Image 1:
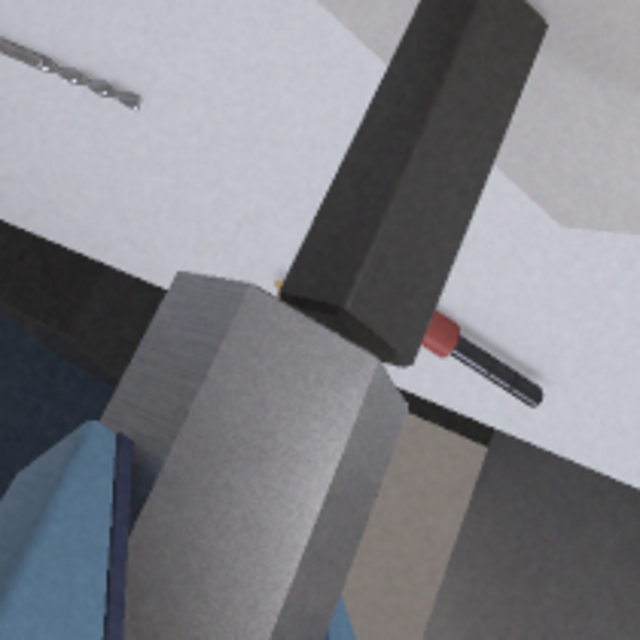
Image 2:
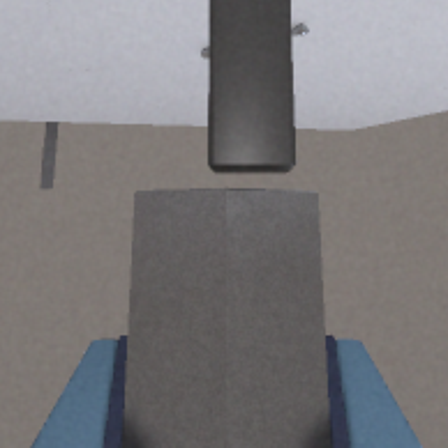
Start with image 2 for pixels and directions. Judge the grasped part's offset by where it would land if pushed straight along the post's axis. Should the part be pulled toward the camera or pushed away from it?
pulled
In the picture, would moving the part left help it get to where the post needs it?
No
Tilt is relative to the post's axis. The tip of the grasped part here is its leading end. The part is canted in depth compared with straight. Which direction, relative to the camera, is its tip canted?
Away from the camera
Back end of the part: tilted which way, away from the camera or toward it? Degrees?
Toward the camera, 2°
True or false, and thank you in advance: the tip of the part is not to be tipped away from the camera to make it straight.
True
